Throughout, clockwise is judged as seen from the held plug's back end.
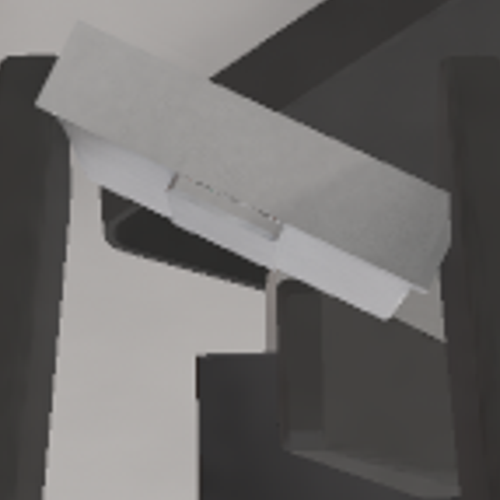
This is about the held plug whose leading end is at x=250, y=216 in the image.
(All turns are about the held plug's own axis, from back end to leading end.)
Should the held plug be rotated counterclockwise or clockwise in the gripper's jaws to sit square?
counterclockwise
